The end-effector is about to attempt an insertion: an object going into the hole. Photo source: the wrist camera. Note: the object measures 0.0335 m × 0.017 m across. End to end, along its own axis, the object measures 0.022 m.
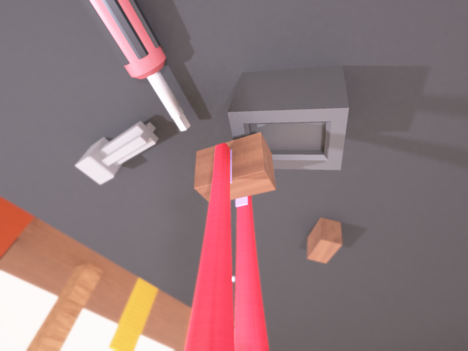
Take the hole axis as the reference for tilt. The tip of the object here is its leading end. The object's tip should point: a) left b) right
b
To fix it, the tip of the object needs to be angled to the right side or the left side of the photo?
It needs to be angled to the right side.
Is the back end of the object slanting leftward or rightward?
It slants rightward.
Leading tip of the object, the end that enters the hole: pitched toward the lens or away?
Toward the lens
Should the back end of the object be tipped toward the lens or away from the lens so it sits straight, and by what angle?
Toward the lens, 8.4°
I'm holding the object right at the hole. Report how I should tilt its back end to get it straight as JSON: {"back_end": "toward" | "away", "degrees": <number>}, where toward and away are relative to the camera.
{"back_end": "toward", "degrees": 8.4}
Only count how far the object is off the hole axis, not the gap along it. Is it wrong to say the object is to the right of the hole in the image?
Yes
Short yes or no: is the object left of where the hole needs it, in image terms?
Yes
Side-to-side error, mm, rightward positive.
-24.1 mm
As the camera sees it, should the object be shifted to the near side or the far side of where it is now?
the near side
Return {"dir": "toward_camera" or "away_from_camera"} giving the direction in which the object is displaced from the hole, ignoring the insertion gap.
{"dir": "away_from_camera"}
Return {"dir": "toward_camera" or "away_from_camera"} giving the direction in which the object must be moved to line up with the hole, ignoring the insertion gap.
{"dir": "toward_camera"}
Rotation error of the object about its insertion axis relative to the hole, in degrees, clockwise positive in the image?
-12.8
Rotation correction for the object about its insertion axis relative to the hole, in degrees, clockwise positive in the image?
+12.8
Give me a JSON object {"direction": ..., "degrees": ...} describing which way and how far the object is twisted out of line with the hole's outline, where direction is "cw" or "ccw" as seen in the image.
{"direction": "ccw", "degrees": 12.8}
